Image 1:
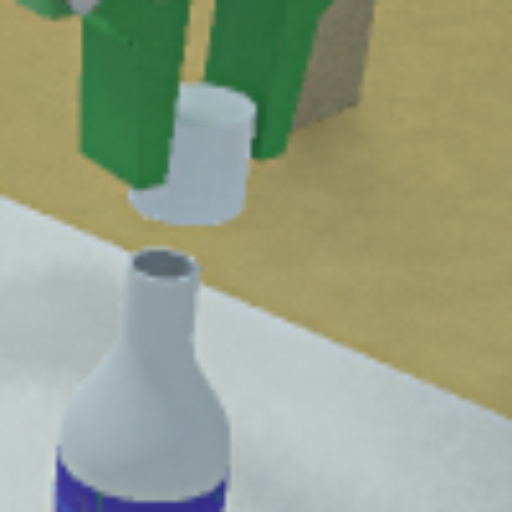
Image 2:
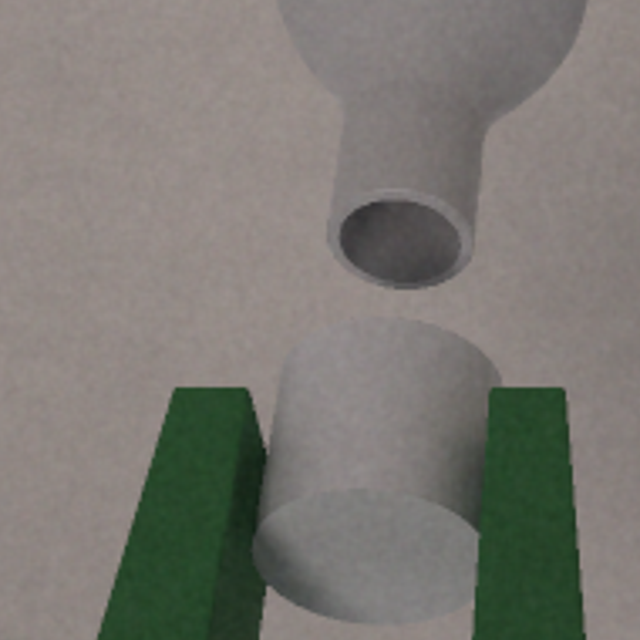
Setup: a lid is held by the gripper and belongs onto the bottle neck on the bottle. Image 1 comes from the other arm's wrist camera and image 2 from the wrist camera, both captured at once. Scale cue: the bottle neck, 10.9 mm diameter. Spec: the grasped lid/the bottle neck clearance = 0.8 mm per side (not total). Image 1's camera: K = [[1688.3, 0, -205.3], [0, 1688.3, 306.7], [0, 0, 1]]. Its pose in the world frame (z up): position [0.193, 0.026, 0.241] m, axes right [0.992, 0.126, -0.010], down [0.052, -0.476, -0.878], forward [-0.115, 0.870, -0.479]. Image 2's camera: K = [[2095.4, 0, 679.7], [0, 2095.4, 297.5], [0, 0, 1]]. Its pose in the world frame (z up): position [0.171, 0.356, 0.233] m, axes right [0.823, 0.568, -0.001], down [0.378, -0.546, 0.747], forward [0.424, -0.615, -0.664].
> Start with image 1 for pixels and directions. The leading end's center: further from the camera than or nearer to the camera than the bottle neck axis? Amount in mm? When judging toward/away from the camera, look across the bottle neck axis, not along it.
nearer, 2.2 mm

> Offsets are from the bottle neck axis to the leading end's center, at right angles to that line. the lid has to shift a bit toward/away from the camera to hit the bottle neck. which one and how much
away, 2.2 mm

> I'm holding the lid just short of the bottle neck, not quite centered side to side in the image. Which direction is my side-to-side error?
Rightward.
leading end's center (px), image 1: (185, 202)
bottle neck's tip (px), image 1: (163, 264)
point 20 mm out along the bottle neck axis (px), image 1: (176, 137)
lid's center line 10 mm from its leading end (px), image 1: (192, 137)
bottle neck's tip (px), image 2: (400, 242)
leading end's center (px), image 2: (392, 386)
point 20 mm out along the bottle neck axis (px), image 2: (373, 459)
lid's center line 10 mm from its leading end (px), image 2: (379, 500)
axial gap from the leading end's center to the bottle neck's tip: 11.2 mm
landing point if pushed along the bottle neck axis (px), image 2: (406, 270)
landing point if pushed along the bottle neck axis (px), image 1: (177, 272)

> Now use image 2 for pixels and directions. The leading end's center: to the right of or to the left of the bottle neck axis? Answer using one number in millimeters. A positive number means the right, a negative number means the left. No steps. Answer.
+0.7

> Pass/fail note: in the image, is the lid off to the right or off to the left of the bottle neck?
Off to the right
